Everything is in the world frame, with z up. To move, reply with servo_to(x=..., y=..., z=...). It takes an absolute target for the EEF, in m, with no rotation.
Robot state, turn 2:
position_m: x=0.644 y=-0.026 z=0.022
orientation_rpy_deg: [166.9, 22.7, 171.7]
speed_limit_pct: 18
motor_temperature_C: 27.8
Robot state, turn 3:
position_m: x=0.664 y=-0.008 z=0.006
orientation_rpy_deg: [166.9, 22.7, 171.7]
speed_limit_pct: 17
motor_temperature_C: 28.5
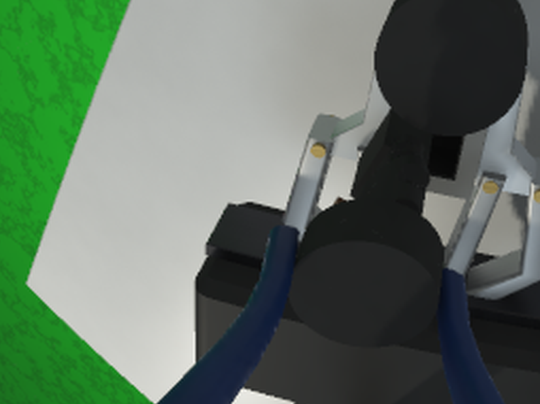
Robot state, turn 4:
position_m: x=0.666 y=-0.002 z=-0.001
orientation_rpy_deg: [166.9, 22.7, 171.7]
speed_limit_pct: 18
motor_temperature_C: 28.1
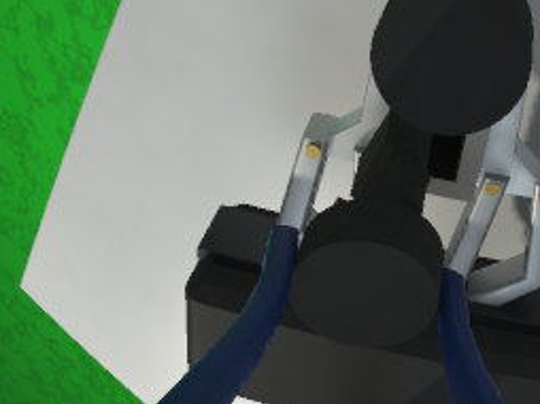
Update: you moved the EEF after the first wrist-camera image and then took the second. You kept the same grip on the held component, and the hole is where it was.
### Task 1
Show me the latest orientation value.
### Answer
[166.9, 22.7, 171.7]

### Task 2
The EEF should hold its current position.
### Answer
servo_to(x=0.666, y=-0.002, z=-0.001)
